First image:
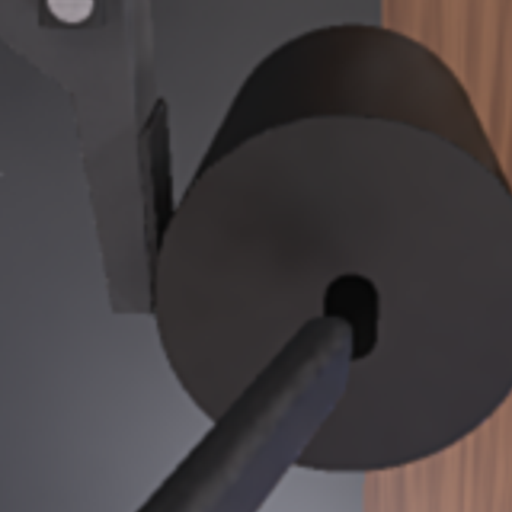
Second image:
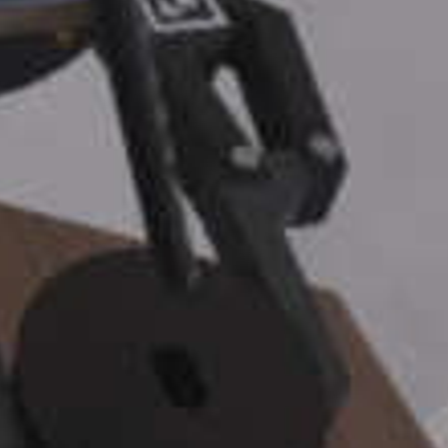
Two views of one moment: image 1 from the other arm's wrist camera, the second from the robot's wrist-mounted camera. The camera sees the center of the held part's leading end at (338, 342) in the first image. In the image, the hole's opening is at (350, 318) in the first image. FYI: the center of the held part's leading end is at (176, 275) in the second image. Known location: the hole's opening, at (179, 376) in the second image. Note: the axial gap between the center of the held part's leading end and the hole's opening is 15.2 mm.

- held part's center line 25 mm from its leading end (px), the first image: (225, 482)
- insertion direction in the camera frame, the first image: [0.06, -0.41, 0.91]
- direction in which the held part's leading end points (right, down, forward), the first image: [0.40, -0.43, 0.81]
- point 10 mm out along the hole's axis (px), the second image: (190, 325)
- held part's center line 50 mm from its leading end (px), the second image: (119, 25)
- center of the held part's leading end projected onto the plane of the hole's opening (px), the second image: (159, 353)
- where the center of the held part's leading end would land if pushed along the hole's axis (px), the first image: (340, 284)
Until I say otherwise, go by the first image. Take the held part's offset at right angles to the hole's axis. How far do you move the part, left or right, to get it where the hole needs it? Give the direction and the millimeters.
1.3 mm right
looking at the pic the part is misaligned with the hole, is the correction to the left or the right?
to the right
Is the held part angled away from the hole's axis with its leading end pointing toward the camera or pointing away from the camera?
toward
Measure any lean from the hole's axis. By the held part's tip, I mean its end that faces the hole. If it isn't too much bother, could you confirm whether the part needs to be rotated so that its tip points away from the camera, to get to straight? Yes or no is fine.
Yes
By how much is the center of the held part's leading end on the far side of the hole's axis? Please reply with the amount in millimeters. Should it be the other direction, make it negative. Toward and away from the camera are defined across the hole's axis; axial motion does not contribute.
-4.1
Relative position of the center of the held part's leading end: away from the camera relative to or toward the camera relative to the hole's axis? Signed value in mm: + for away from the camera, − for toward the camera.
-4.1
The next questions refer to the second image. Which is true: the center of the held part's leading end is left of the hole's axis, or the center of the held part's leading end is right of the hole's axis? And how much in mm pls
left, 3.4 mm
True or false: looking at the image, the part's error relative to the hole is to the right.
False
